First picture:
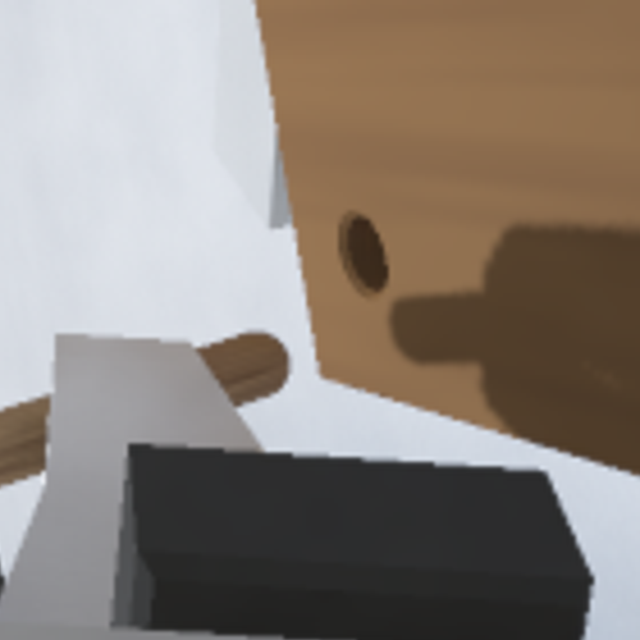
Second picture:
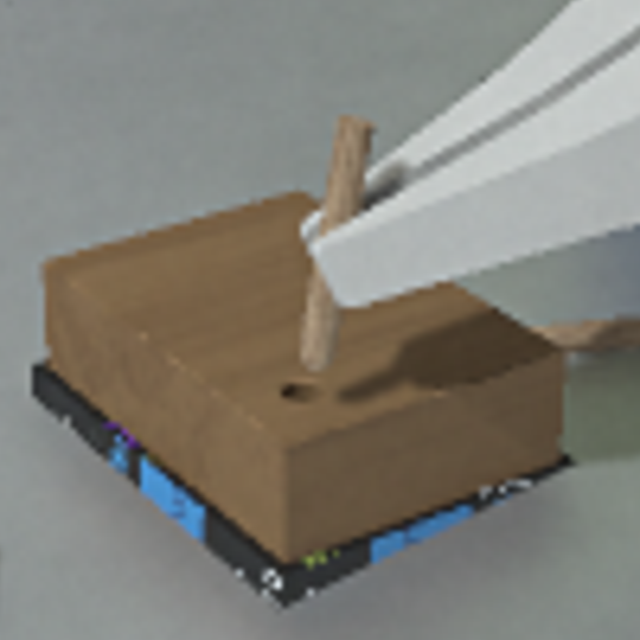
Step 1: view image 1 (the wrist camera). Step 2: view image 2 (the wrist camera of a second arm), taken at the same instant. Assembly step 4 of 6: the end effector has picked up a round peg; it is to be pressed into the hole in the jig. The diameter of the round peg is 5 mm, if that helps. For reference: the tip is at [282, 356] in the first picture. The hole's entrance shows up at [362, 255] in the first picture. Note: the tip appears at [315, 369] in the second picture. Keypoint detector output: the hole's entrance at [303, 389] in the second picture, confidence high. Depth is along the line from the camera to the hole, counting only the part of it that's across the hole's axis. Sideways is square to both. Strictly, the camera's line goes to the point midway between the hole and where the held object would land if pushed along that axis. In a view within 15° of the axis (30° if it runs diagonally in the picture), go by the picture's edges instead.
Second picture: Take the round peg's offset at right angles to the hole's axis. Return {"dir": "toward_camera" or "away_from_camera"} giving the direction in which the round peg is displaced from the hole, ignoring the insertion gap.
{"dir": "toward_camera"}

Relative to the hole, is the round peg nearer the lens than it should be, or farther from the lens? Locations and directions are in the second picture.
Nearer

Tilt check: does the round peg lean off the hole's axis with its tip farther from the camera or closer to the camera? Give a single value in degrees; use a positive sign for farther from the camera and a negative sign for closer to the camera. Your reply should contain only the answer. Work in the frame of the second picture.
-7

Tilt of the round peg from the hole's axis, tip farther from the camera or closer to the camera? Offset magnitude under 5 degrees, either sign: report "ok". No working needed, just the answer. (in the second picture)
closer

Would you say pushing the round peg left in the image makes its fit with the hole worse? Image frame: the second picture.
No
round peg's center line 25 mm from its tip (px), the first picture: [16, 443]
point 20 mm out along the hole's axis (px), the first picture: [136, 313]
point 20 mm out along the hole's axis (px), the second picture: [303, 264]
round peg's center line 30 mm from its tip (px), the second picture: [348, 164]
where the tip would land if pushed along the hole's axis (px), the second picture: [314, 414]
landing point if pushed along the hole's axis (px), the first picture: [359, 334]

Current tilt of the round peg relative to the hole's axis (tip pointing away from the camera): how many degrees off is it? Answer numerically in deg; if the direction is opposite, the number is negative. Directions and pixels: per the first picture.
+11
